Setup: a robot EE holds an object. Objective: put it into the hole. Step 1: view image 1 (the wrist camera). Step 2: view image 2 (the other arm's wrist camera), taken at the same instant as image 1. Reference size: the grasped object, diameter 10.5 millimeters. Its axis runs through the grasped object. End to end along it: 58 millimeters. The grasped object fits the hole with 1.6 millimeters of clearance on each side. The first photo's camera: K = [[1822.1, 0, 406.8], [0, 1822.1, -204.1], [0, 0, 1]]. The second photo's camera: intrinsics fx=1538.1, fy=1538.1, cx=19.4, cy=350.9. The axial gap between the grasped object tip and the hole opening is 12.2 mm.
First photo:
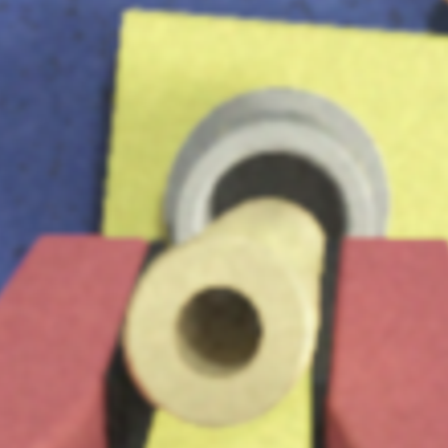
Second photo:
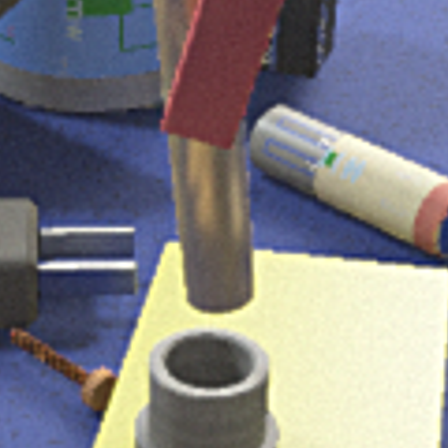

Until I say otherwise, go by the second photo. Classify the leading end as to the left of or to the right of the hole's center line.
right

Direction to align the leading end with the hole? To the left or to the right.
left

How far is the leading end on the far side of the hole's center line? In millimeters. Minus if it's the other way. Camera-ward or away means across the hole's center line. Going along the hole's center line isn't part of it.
-0.2

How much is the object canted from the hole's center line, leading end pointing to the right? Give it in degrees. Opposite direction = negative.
+6

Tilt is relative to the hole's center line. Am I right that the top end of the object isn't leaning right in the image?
Yes
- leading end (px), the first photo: (266, 261)
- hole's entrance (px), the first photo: (273, 224)
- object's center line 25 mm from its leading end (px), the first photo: (250, 284)
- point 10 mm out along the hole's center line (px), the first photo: (268, 242)
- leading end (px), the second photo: (220, 294)
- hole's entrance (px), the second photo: (209, 360)
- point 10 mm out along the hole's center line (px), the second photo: (211, 306)
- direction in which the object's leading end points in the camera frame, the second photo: [0.15, 0.81, 0.57]
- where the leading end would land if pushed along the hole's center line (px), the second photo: (217, 361)
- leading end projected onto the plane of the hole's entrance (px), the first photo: (271, 237)

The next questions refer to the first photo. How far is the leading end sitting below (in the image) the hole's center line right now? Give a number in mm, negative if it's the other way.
+1.3
